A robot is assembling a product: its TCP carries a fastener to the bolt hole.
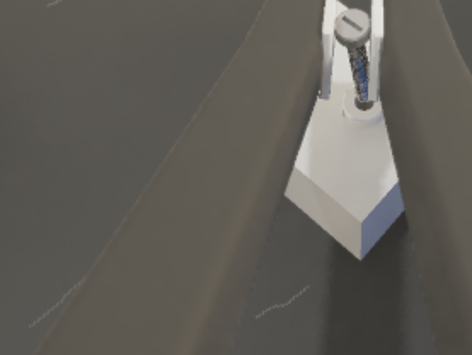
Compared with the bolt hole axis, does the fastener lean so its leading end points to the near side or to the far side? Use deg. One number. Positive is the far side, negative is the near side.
0
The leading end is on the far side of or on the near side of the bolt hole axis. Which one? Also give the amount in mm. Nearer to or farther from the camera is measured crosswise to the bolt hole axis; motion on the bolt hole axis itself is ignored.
near side, 3.3 mm
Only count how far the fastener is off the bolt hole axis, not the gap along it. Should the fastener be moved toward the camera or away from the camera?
away from the camera
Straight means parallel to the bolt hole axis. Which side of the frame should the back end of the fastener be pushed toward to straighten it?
Right
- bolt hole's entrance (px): (364, 101)
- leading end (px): (365, 94)
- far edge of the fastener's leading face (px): (365, 86)
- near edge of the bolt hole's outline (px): (363, 110)
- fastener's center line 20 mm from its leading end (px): (353, 28)
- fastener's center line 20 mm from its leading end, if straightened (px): (366, 28)
